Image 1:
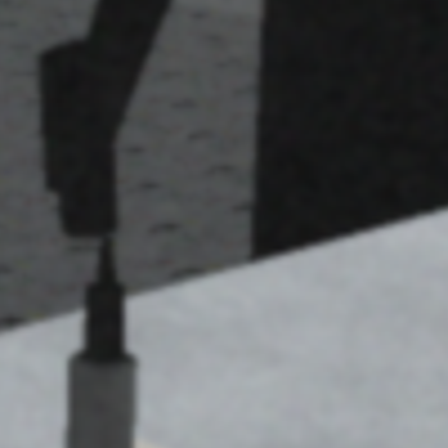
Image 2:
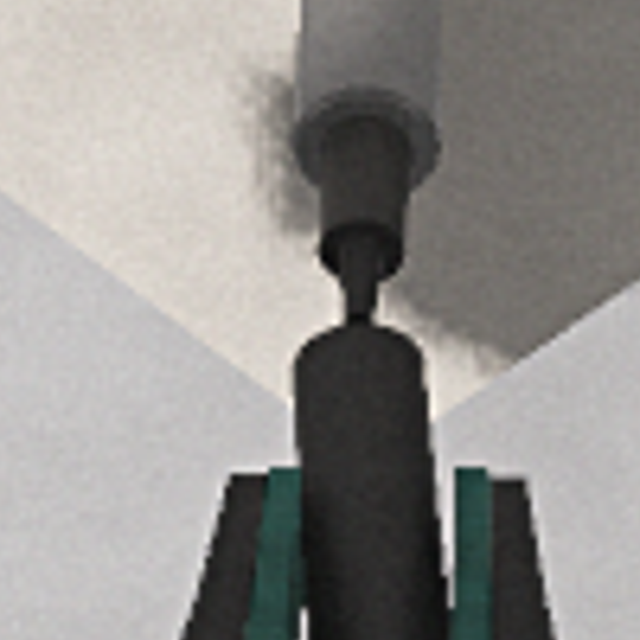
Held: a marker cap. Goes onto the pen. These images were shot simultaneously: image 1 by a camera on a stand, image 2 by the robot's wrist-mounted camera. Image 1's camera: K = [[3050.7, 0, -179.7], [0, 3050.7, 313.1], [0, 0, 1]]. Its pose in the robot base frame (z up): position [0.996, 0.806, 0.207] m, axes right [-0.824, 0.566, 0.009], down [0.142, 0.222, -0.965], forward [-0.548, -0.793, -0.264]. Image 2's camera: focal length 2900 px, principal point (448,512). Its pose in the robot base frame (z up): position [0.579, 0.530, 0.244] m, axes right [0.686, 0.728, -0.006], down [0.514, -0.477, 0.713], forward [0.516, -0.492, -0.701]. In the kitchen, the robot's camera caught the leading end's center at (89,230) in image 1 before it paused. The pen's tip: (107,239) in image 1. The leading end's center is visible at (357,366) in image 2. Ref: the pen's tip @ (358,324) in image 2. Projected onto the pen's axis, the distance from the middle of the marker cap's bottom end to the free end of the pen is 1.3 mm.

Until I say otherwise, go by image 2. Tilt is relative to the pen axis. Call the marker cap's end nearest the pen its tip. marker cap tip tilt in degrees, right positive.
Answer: -5
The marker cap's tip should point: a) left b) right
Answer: b
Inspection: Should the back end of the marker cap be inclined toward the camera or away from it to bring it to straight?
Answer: The back end should be inclined 4° toward the camera.
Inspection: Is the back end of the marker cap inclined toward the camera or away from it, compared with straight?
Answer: The back end is inclined 4° away from the camera.
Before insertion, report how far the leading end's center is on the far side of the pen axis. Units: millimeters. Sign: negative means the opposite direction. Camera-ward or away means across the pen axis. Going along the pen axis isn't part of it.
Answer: 3.0
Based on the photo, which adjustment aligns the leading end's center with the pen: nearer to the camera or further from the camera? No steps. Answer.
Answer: nearer
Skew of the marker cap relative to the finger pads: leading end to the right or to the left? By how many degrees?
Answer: 5° left
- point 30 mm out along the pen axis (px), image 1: (113,61)
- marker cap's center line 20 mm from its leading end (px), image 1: (83,115)
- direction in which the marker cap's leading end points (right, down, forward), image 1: [0.08, 0.94, 0.33]
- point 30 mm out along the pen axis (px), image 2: (345,627)
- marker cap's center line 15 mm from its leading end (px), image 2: (370,521)
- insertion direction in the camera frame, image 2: [0.01, -0.71, 0.70]
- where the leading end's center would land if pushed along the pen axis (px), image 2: (358,354)
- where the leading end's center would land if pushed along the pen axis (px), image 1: (89,238)
